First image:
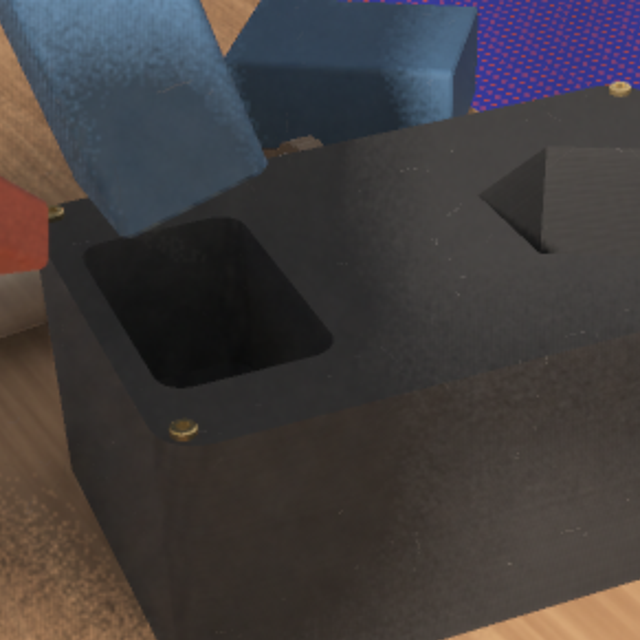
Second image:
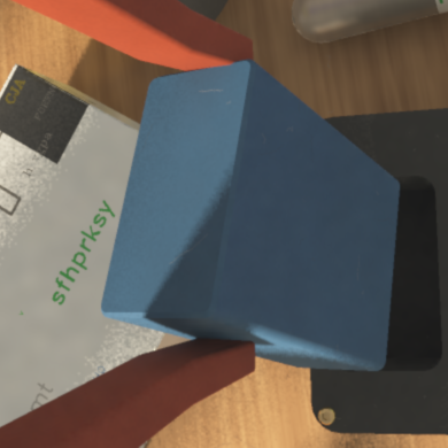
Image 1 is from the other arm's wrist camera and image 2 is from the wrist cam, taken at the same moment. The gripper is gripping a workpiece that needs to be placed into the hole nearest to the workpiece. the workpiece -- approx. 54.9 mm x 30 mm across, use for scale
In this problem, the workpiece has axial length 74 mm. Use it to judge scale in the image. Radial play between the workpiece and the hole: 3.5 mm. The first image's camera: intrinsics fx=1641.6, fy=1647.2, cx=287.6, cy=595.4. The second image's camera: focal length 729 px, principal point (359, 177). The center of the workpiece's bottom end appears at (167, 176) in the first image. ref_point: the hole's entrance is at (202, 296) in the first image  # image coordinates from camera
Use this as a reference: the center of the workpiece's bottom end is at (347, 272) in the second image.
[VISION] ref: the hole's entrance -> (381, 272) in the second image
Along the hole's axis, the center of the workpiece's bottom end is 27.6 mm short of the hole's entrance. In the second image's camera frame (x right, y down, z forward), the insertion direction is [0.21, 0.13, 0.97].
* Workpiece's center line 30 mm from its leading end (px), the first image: (100, 28)
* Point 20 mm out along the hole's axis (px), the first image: (194, 207)
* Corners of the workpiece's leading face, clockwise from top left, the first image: (79, 181), (200, 121), (267, 170), (128, 240)
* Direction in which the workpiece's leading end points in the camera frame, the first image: [0.37, 0.78, 0.49]
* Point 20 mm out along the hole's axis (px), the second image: (369, 272)
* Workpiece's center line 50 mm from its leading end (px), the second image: (245, 219)
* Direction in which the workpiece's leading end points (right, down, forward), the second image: [0.46, 0.35, 0.81]
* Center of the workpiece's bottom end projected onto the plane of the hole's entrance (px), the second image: (366, 272)
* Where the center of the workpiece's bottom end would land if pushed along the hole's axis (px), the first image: (179, 300)

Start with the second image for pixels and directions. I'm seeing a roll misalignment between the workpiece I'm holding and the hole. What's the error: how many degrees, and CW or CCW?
2° CW

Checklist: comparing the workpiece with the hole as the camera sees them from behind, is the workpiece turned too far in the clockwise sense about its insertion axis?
Yes

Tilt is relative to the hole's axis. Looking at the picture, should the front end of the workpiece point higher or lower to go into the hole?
higher

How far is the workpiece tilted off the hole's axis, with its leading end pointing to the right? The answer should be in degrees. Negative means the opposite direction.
15

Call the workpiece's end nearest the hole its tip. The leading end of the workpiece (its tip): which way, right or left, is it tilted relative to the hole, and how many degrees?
Right, 15°

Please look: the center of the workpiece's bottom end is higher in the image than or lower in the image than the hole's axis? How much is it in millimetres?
Higher, 0.1 mm

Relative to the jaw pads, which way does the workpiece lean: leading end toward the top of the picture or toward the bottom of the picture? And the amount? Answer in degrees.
Down, 20 degrees

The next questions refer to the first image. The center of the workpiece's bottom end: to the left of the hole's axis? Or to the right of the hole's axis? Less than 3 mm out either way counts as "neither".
Left

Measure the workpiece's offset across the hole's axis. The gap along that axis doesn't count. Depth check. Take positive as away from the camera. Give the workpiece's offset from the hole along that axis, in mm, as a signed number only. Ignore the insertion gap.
-1.1

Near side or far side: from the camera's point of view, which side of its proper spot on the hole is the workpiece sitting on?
Near side
